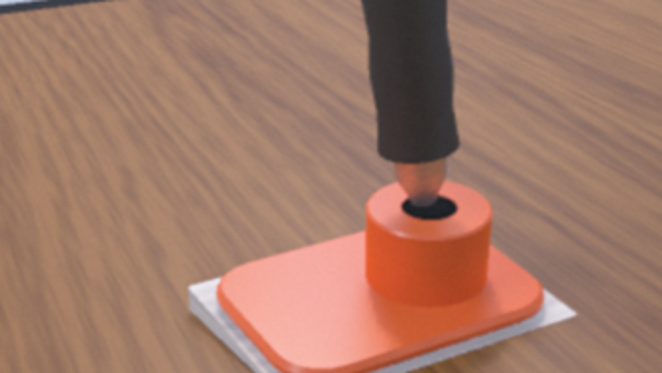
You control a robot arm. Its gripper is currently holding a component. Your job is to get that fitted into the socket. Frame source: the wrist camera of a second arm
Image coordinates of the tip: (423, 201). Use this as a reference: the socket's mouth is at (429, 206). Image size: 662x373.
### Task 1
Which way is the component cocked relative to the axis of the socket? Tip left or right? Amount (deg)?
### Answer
7° right

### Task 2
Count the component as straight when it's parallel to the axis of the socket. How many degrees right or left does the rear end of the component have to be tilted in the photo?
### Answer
7° right.
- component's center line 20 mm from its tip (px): (412, 78)
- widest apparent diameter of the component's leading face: 23 px
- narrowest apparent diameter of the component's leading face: 10 px
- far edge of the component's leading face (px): (424, 196)
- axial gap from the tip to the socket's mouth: 0 mm
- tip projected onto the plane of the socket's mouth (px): (423, 203)
